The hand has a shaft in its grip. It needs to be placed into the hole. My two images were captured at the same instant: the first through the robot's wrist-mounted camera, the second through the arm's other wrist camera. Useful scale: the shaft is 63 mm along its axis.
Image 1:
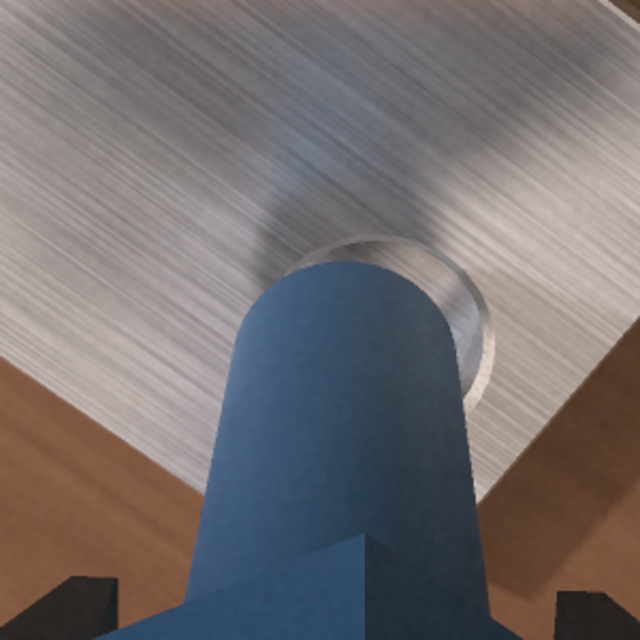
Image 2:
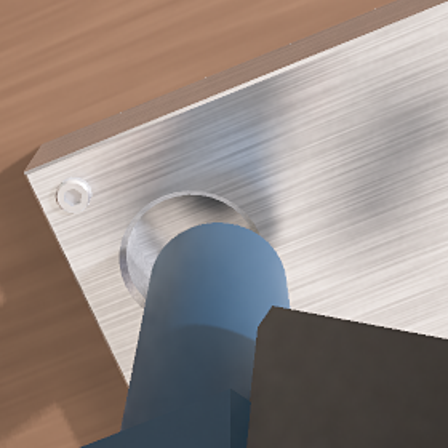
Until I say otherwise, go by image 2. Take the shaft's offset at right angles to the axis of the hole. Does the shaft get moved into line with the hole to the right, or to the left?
left

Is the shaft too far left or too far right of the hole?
right

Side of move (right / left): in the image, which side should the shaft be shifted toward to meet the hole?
Left

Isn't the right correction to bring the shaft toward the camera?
No
